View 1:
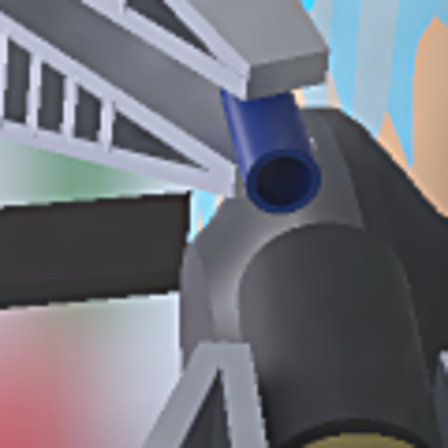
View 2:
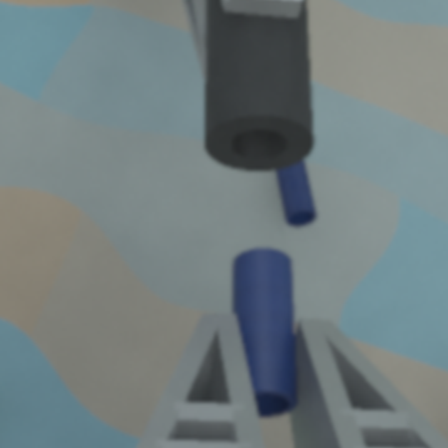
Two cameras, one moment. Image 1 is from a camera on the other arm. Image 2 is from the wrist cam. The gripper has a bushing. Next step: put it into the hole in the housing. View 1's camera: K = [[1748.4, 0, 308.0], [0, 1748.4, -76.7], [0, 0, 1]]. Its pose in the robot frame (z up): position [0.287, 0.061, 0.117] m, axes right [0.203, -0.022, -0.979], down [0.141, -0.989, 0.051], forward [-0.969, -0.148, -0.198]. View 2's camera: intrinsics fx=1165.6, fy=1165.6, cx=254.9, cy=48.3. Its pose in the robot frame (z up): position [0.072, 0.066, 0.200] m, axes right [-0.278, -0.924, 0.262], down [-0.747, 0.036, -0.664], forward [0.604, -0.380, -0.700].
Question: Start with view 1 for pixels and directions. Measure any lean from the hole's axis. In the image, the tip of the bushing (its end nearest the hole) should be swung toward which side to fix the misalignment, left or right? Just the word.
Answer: left

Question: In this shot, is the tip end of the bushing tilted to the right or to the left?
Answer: It's tilted to the right.

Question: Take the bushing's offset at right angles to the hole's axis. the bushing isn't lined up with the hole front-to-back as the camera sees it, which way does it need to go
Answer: back, away from the camera

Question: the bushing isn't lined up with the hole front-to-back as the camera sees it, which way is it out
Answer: forward, toward the camera

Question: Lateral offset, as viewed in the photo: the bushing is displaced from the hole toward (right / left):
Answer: Left

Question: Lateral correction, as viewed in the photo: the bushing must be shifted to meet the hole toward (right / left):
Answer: Right

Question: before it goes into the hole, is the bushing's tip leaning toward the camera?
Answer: no

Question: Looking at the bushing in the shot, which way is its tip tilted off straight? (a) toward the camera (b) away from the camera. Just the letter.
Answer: b

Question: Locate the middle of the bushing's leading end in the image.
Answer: [283, 181]

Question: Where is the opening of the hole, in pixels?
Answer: [322, 295]

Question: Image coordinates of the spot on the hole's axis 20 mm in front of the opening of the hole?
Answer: [306, 172]

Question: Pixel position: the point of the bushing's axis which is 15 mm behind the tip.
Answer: [259, 101]

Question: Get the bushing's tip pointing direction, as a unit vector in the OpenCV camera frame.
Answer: [0.17, 0.40, -0.90]

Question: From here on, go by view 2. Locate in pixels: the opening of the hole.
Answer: [259, 144]

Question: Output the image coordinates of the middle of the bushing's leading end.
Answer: [262, 263]

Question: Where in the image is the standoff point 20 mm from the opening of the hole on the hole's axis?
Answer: [261, 291]

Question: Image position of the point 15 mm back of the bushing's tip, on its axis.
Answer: [264, 384]

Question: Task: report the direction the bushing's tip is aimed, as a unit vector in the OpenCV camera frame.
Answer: [-0.01, -0.75, 0.66]

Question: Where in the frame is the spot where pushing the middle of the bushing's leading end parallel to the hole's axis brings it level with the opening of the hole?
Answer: [260, 135]

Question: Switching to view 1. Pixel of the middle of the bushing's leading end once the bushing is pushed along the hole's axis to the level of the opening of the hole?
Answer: [295, 290]
